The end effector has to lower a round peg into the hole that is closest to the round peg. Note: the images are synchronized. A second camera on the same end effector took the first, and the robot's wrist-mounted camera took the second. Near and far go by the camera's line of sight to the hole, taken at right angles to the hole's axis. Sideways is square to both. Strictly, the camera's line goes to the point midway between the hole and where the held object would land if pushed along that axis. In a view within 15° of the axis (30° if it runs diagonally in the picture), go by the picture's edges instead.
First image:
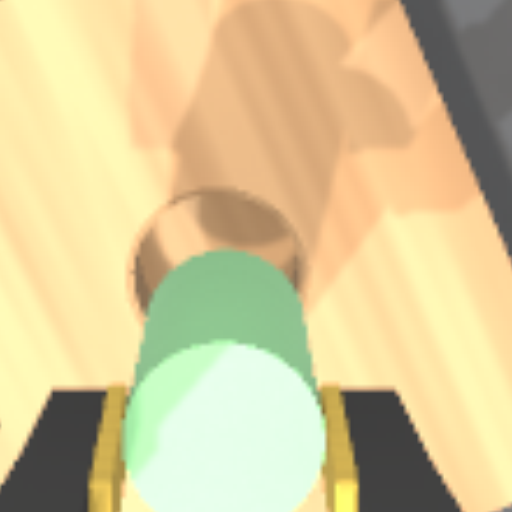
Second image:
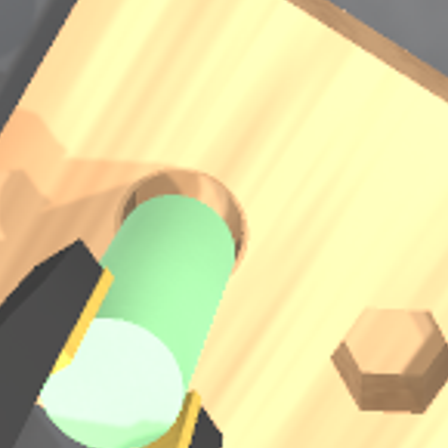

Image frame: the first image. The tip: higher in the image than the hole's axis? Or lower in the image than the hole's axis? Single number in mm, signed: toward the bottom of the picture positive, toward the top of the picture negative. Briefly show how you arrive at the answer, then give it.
Tip at x=225, y=328, hole at x=217, y=278
Gap along the axis ≈ 11.9 mm
Pushed straight in, it lands at x=225, y=298
Its miss has a component of 19.7 px toward the bottom of the picture
Scale that way ≈ 9.98 px/mm
Offset = 19.7 / 9.98 = 2.0 mm
Answer: 2.0

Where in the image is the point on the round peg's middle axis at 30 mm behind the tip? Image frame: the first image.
x=224, y=414

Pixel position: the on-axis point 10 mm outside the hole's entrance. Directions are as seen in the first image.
x=216, y=303

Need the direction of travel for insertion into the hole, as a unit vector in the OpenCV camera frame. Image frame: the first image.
[0.00, -0.32, 0.95]

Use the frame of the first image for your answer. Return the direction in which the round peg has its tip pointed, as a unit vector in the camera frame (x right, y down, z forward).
[0.01, -0.28, 0.96]

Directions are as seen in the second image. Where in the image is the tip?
x=176, y=250

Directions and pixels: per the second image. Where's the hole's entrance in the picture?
x=180, y=232

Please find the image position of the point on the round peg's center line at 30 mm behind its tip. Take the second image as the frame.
x=126, y=353

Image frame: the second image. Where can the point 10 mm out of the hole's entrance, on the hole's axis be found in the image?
x=169, y=258

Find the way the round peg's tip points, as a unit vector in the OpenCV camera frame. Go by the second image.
[0.06, -0.34, 0.94]

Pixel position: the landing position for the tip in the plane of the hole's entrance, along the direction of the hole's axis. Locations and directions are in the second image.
x=189, y=220
